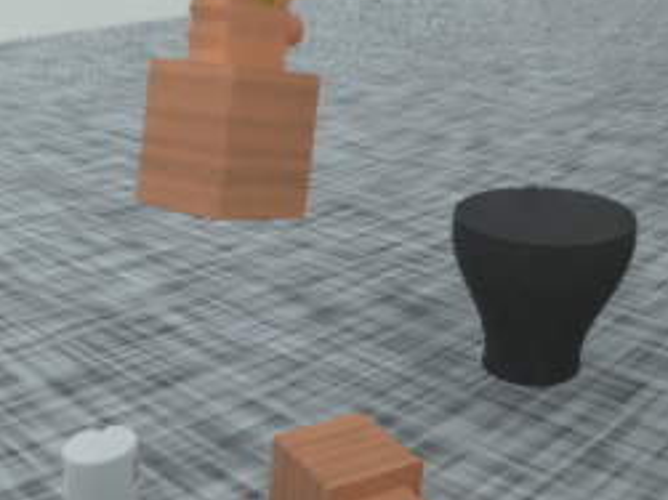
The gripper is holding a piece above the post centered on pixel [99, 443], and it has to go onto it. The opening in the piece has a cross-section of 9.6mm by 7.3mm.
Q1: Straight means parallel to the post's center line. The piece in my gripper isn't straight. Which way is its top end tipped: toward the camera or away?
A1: Away from the camera.
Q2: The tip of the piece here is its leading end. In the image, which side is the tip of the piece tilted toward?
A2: Left
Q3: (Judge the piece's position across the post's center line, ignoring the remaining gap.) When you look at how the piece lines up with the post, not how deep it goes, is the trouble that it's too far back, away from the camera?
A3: Yes
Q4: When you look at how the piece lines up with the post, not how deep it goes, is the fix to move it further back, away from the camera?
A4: No
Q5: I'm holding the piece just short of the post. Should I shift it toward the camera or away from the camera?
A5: I should shift it toward the camera.
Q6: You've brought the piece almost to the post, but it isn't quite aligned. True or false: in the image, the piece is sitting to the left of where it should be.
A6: False
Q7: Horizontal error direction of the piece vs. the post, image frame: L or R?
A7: R
